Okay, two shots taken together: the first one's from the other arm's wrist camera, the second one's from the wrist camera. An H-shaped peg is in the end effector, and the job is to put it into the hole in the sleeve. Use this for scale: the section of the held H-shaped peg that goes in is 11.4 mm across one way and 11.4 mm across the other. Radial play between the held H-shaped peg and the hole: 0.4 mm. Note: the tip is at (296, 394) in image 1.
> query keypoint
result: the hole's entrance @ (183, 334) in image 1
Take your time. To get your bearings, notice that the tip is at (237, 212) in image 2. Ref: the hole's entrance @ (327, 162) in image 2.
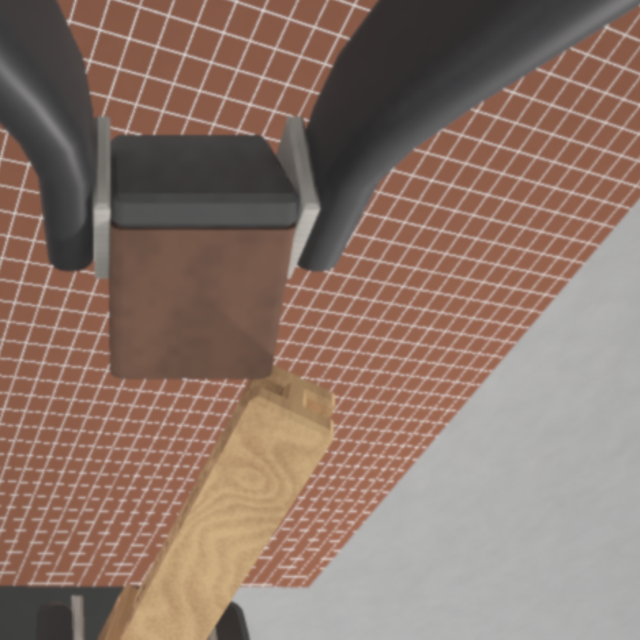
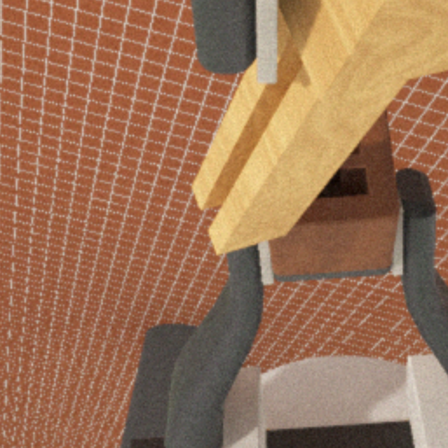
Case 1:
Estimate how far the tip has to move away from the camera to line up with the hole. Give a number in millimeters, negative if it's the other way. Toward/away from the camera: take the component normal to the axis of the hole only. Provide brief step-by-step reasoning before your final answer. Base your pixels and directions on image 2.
Image 2: tip at (237, 212), hole at (327, 162)
Image 1: tip at (296, 394), hole at (183, 334)
Let g be the gap along the axis, d the offset away from image 2's camera, and s the offset to the right in image 2
s ≈ -14.8 mm
In image 2 it looks -7.5 mm out along the axis: 0.46 g + 0.88 d + 0.1 s = -7.5
In image 1 it looks 6.8 mm out along the axis: 0.83 g - 0.56 d + 0.05 s = 6.8
Solving: g = 3.3 mm, d = -8.6 mm
Final answer: 8.6

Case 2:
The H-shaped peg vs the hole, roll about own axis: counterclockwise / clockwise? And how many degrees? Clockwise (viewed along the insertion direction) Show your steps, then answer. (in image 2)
Across its tip, its midline runs from (226, 183) to (249, 242)
Matched to the hole, that would run from (236, 182) to (238, 243)
So it's rolled about 19° counterclockwise
Final answer: 19° counterclockwise

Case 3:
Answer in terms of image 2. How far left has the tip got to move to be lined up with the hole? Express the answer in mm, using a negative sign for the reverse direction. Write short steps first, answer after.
Tip at (237, 212), hole at (327, 162)
Gap along the axis ≈ 3.4 mm
Pushed straight in, it lands at (239, 221)
Its miss has a component of 93.2 px left
Scale that way ≈ 6.29 px/mm
Offset = 93.2 / 6.29 = 14.8 mm
Final answer: -14.8

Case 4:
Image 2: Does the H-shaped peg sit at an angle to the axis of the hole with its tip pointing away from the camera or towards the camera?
Away
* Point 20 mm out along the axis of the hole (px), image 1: (176, 438)
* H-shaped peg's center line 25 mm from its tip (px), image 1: (223, 521)
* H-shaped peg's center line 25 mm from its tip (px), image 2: (281, 141)
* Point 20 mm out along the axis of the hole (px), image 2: (326, 98)
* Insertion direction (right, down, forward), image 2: [0.06, 0.48, 0.88]
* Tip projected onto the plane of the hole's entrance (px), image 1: (300, 373)
